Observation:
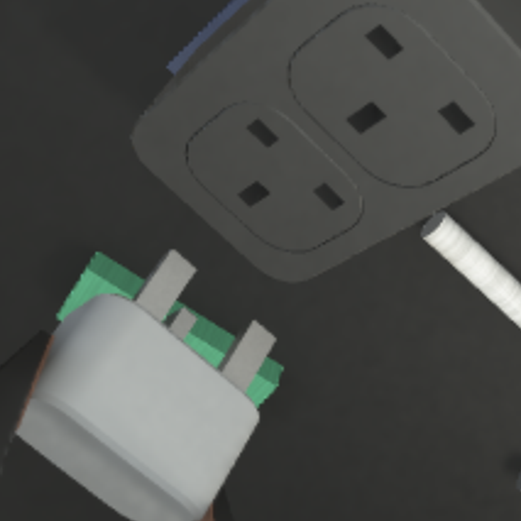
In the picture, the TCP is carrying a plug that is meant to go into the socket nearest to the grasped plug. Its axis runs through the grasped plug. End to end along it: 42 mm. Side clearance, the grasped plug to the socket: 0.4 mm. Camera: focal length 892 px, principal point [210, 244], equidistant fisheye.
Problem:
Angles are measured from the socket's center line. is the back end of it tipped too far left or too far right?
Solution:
left
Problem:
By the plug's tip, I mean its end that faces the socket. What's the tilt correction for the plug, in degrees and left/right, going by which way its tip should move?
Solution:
2° left
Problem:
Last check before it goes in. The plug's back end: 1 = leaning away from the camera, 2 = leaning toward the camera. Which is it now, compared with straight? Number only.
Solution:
1
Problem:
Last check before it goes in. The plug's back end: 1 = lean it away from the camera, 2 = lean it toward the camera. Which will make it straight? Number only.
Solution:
2
